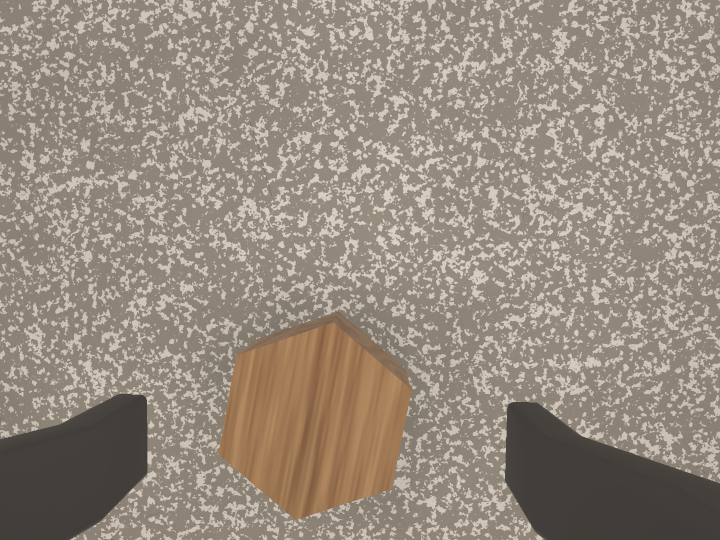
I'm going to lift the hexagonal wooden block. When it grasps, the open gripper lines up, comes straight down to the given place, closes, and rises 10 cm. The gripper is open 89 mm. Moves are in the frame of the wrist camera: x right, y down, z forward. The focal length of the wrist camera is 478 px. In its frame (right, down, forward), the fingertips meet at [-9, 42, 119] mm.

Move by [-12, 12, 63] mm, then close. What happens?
It's held firmly, and lifts cleanly.

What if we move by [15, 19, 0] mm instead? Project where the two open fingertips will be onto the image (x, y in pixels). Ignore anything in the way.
[206, 512] and [565, 521]

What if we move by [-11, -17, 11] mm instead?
[124, 359] and [451, 365]

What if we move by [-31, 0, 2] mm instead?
[29, 433] and [381, 441]
